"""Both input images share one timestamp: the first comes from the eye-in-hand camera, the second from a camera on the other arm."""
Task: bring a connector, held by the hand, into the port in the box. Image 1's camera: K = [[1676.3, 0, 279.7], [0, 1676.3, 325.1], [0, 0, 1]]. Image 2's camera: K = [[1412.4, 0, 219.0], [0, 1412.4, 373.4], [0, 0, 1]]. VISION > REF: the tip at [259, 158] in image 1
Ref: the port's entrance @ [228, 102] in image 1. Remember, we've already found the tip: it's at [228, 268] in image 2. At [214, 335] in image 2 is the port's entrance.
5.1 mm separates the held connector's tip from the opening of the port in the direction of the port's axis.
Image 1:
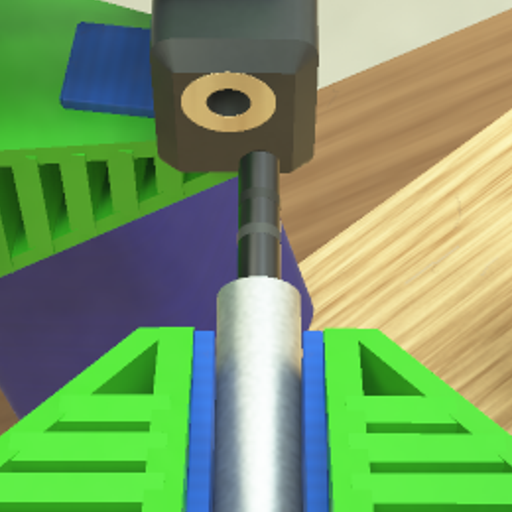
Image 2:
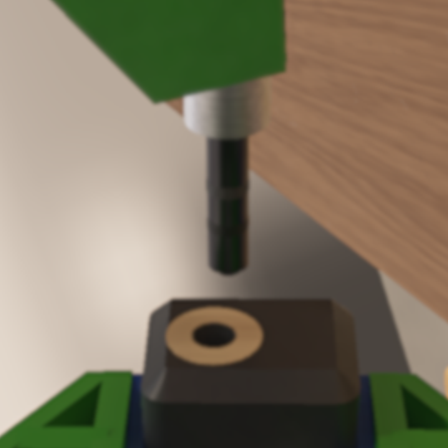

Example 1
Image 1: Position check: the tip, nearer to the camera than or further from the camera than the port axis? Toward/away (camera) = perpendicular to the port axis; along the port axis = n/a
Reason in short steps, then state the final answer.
Image 1: tip at [259, 158], port at [228, 102]
Image 2: tip at [228, 268], port at [214, 335]
Let g be the gap along the axis, d the offset away from image 1's camera, and s the offset to the right in image 1
s ≈ 2.7 mm
In image 1 it looks 4.7 mm out along the axis: 0.79 g + 0.62 d - 0.01 s = 4.7
In image 2 it looks 1.3 mm across the axis (right is positive): 1.0 d + 0.04 s = 1.3
Solving: g = 5.0 mm, d = 1.2 mm
=> Further
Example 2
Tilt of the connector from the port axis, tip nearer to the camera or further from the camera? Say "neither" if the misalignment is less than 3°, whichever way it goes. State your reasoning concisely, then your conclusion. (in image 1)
Tip at [259, 158]
30 mm back along its center line: [257, 478]
If it were straight, that would be at [257, 478]
The difference has a component of 0.0 px further from the camera
At about 5.63 px/mm, that's 0.0 / 5.63 = 0.0 mm
Its rear end leans asin(0.0 / 30) = 0° that way
=> neither
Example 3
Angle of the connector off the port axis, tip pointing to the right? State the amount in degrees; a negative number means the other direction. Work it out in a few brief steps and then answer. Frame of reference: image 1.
Tip at [259, 158]
30 mm back along its center line: [257, 478]
If it were straight, that would be at [257, 478]
The difference has a component of 0.0 px to the left
At about 13.12 px/mm, that's 0.0 / 13.12 = 0.0 mm
Its rear end leans asin(0.0 / 30) = 0° that way
=> 0
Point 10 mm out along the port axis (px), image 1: [227, 198]
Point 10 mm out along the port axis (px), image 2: [212, 235]
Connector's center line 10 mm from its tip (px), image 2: [227, 163]
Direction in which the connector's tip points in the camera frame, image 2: [0.01, 0.80, 0.61]
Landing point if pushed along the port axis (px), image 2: [228, 317]
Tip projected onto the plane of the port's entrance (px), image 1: [259, 111]
